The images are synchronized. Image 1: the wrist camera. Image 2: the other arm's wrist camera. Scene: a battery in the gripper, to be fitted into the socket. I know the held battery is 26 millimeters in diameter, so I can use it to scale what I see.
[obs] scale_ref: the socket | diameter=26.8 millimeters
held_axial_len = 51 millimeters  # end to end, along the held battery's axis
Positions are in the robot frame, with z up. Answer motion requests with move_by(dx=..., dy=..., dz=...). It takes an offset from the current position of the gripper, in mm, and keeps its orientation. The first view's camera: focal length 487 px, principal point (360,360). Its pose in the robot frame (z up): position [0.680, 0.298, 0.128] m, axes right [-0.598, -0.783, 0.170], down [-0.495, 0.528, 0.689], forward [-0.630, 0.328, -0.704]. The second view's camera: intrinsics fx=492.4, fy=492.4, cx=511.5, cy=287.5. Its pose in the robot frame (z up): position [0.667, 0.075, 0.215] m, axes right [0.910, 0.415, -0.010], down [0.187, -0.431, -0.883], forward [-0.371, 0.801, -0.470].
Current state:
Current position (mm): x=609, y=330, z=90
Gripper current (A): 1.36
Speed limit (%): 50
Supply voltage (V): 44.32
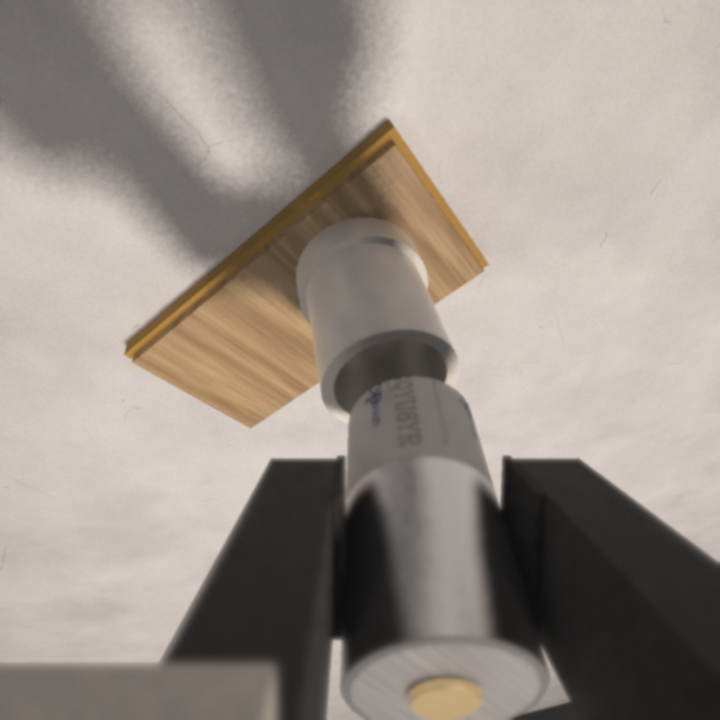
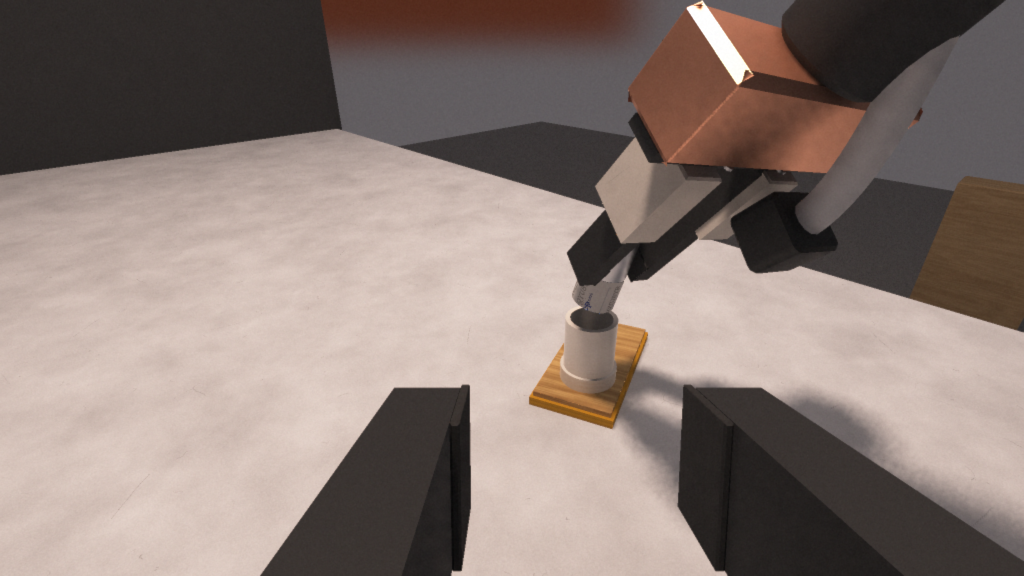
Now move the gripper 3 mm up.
move_by(dx=0, dy=0, dz=3)
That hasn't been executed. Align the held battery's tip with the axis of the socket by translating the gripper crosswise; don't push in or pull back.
move_by(dx=0, dy=1, dz=0)
